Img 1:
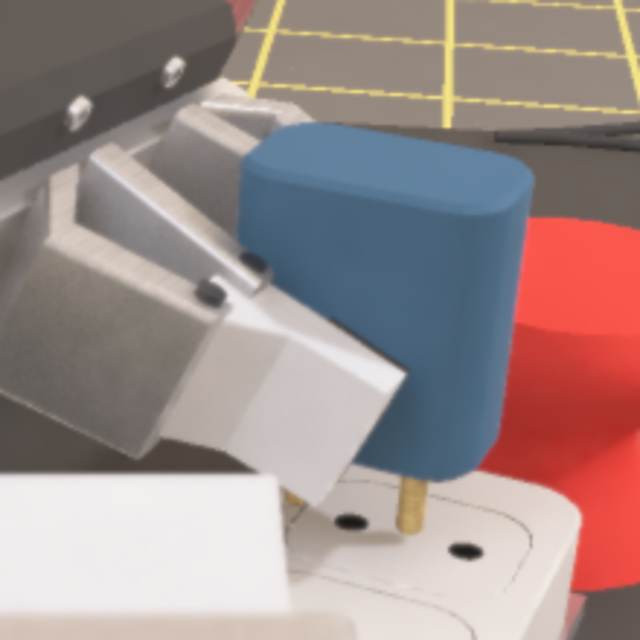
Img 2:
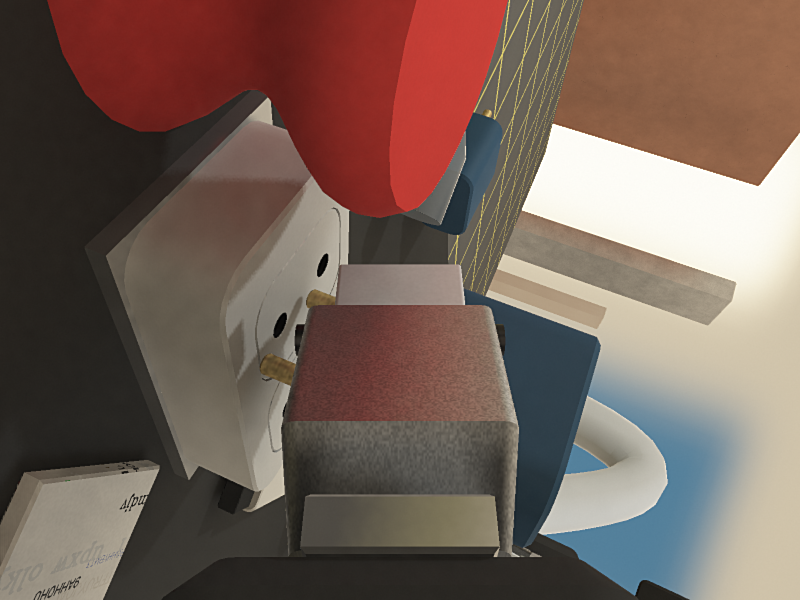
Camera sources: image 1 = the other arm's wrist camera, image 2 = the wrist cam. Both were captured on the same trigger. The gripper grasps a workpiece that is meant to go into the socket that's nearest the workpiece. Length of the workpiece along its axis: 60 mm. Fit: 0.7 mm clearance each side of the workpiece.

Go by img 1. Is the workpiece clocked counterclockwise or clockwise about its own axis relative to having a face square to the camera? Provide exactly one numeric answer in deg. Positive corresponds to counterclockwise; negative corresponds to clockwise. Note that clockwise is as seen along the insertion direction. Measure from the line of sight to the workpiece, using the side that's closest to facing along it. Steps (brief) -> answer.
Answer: Across its leading end, its midline runs from (284, 497) to (421, 532)
Square to the camera, that would run from (280, 507) to (425, 522)
So it's rolled about 17° clockwise
So: -17

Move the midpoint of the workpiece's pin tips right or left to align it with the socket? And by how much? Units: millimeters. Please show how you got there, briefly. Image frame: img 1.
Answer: Leading end at (352, 515), socket at (408, 536)
Gap along the axis ≈ 1.6 mm
Pushed straight in, it lands at (351, 523)
Its miss has a component of 57.8 px left
Scale that way ≈ 6.32 px/mm
Offset = 57.8 / 6.32 = 9.1 mm
So: 9.1 mm right

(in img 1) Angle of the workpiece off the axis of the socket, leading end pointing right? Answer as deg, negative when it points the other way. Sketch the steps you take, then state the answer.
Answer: Leading end at (352, 515)
50 mm back along its center line: (381, 222)
If it were straight, that would be at (381, 222)
The difference has a component of 0.0 px left
At about 6.82 px/mm, that's 0.0 / 6.82 = 0.0 mm
Its tail end leans asin(0.0 / 50) = 0° that way
So: 0

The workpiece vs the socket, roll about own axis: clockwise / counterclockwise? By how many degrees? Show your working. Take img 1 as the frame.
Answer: Across its leading end, its midline runs from (284, 497) to (421, 532)
Matched to the socket, that would run from (284, 498) to (421, 532)
So it's rolled about 1° clockwise
So: 1° clockwise

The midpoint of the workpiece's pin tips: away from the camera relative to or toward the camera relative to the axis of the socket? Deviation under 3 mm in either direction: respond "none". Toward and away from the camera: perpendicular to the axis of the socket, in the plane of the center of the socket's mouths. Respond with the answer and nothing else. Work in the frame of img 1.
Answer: none
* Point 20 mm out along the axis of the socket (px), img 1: (421, 425)
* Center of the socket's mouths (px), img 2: (302, 294)
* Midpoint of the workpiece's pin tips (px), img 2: (287, 328)
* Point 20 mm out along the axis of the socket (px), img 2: (387, 326)
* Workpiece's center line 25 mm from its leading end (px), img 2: (398, 373)
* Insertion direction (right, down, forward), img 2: [-0.92, -0.35, 0.20]
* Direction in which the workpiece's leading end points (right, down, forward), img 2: [-0.92, -0.35, 0.20]
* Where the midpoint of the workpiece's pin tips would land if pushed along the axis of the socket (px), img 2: (280, 326)

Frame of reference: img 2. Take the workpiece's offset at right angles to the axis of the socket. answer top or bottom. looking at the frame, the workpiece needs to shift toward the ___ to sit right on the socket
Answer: top

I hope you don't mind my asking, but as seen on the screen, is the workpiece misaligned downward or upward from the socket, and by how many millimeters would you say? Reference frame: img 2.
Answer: Downward, 8.0 mm

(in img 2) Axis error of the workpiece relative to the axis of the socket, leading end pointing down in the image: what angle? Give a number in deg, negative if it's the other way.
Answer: 0
